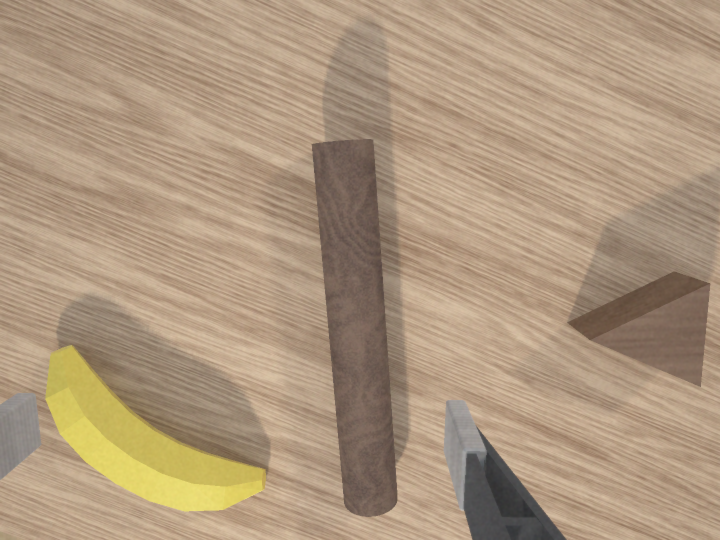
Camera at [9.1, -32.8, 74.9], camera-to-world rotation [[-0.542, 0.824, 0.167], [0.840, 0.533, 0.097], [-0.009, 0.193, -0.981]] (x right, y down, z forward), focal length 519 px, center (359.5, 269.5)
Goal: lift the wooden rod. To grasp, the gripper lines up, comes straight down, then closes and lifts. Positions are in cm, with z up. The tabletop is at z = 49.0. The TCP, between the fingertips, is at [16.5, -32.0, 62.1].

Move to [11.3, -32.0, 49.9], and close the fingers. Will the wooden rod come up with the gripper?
Yes.

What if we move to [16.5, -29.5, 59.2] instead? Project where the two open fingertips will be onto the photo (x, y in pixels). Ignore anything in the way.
[162, 415] and [494, 421]

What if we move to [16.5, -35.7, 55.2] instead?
[64, 287] and [339, 291]

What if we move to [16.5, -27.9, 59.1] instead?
[205, 438] and [531, 443]

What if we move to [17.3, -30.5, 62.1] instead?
[74, 471] and [471, 477]

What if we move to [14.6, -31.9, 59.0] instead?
[125, 329] and [463, 334]
